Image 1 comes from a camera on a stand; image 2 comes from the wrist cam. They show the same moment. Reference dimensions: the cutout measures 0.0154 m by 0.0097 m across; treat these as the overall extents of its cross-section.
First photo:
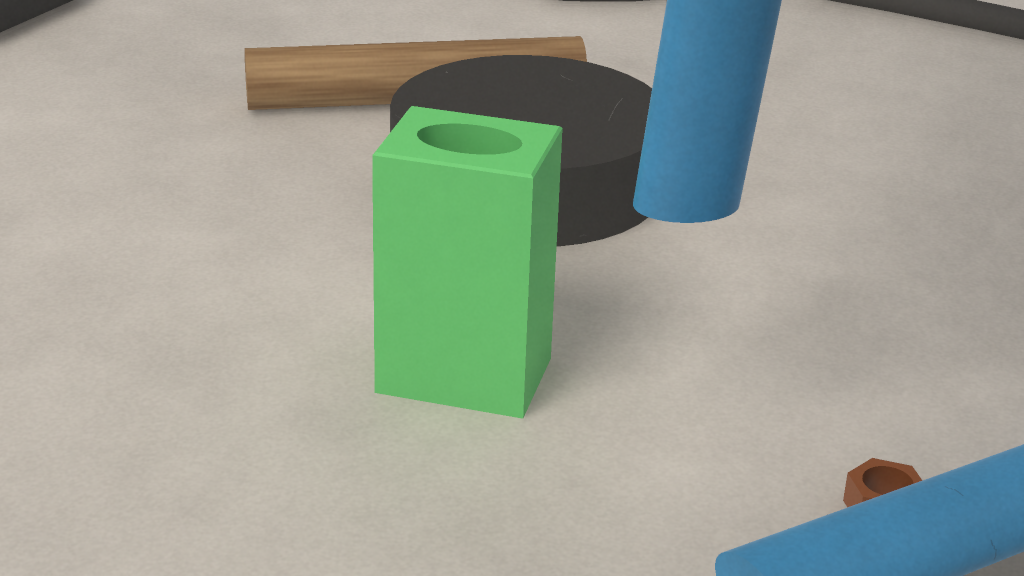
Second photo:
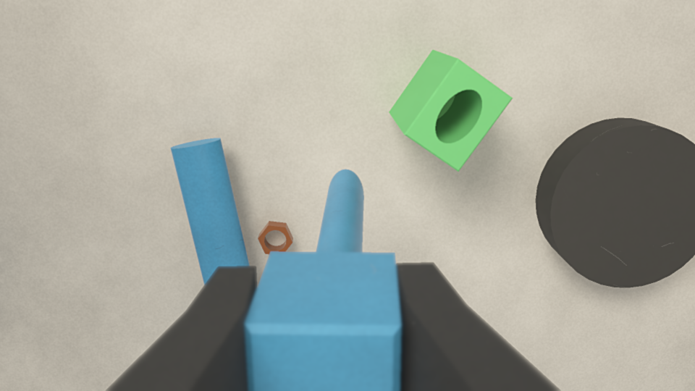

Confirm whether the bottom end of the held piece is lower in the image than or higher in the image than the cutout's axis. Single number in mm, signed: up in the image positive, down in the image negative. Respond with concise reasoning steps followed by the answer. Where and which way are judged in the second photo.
Tip at (345, 197), cutout at (458, 116)
Gap along the axis ≈ 0.7 mm
Pushed straight in, it lands at (345, 196)
Its miss has a component of 78.8 px down in the image
Scale that way ≈ 3.8 px/mm
Offset = 78.8 / 3.8 = 20.7 mm
Final answer: -20.7
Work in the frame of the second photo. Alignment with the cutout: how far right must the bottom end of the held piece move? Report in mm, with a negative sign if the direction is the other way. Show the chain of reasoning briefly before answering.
Tip at (345, 197), cutout at (458, 116)
Gap along the axis ≈ 0.7 mm
Pushed straight in, it lands at (345, 196)
Its miss has a component of 111.1 px left
Scale that way ≈ 3.87 px/mm
Offset = 111.1 / 3.87 = 28.7 mm
Final answer: 28.7
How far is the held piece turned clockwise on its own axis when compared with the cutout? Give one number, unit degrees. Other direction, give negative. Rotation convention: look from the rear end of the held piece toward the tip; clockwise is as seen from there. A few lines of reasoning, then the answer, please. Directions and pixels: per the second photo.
Across its tip, its midline runs from (328, 196) to (363, 197)
Matched to the cutout, that would run from (331, 187) to (360, 206)
So it's rolled about 35° counterclockwise
Final answer: -35
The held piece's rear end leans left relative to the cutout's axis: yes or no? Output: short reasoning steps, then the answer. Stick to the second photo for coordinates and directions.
Tip at (345, 197)
50 mm back along its center line: (336, 279)
If it were straight, that would be at (356, 266)
The difference has a component of 19.6 px left
At about 5.25 px/mm, that's 19.6 / 5.25 = 3.7 mm
Its rear end leans asin(3.7 / 50) = 4° that way, so its tip points right
Final answer: Yes
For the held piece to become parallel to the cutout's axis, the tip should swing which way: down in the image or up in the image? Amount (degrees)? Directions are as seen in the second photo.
Down, 3°
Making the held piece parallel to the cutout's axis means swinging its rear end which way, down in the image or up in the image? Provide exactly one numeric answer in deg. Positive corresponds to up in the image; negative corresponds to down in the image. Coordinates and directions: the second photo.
3
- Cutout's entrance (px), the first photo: (469, 138)
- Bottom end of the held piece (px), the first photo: (686, 204)
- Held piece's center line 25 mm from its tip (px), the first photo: (718, 31)
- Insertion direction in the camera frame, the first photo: [-0.03, 0.87, 0.50]
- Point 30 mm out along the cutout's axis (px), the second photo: (486, 137)
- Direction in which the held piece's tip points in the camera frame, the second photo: [0.03, -0.31, 0.95]
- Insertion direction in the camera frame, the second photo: [-0.04, -0.26, 0.97]
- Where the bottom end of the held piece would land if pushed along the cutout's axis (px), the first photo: (686, 208)
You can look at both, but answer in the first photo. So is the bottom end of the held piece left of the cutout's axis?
No
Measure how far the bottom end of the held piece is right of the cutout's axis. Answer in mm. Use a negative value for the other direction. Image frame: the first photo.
30.3
